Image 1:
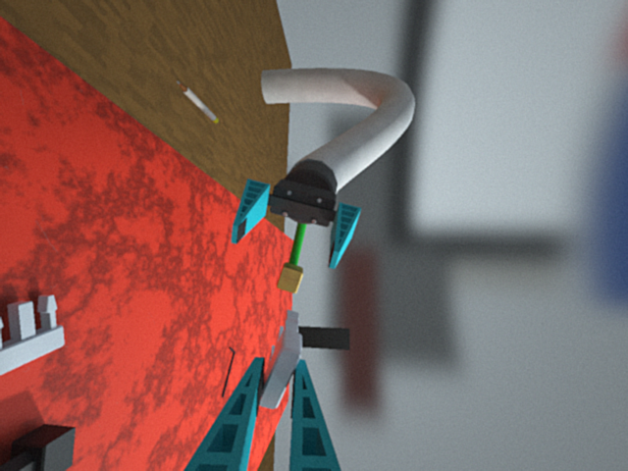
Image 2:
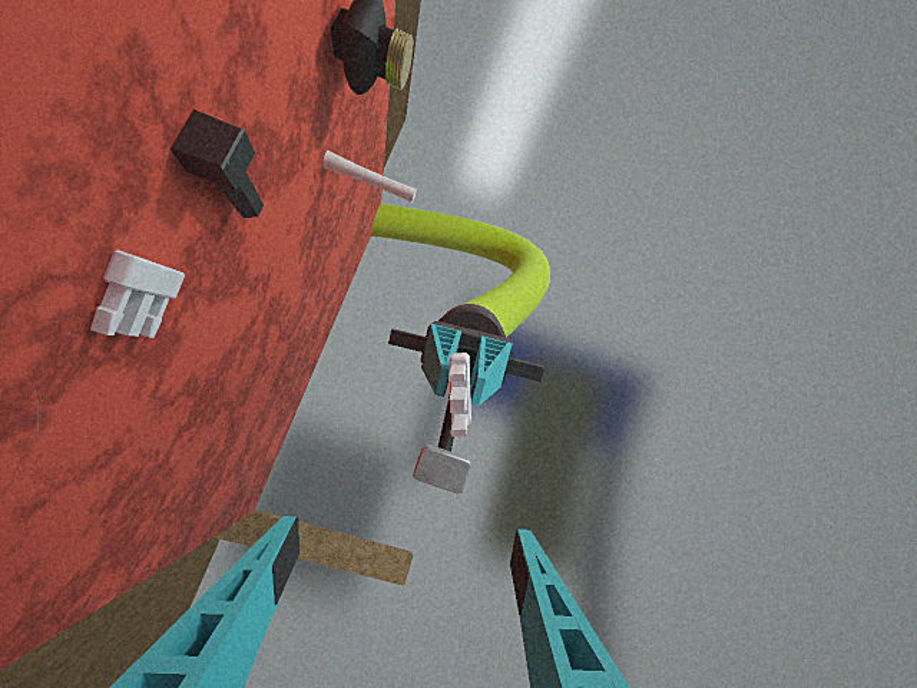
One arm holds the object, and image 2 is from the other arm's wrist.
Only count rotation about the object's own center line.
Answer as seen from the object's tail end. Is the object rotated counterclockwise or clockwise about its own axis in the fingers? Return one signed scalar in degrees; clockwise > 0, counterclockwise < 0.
+16
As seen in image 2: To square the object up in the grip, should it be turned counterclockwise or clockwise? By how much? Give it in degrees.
Clockwise, 16°
